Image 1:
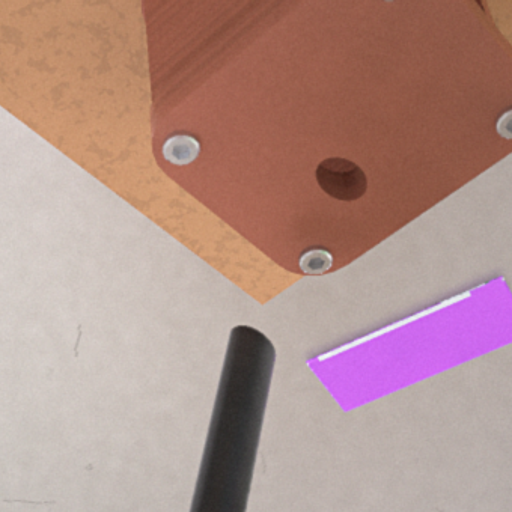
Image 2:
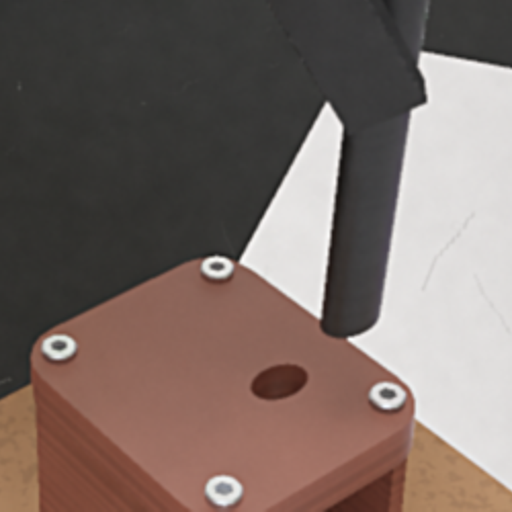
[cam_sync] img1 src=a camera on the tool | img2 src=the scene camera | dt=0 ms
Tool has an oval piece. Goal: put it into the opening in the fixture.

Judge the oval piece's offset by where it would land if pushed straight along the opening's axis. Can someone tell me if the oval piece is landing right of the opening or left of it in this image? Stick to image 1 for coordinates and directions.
It's landing left of it.
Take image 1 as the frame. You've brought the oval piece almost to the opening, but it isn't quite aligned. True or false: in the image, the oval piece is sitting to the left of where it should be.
True
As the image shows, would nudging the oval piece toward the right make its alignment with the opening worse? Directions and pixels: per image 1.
No
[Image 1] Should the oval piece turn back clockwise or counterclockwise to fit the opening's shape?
counterclockwise
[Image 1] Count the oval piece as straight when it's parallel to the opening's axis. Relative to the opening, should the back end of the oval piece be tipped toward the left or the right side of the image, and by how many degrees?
Toward the right side, 14 degrees
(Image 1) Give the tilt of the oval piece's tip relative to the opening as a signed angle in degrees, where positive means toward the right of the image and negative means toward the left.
+14°
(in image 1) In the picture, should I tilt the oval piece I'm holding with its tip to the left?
Yes
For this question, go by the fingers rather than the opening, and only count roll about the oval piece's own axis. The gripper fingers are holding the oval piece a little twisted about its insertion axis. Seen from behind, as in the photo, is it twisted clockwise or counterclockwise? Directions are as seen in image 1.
Counterclockwise
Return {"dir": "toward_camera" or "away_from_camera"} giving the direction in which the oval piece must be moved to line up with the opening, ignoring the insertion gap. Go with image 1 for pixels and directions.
{"dir": "toward_camera"}
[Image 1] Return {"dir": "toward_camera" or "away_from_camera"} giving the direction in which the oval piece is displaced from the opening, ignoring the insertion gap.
{"dir": "away_from_camera"}
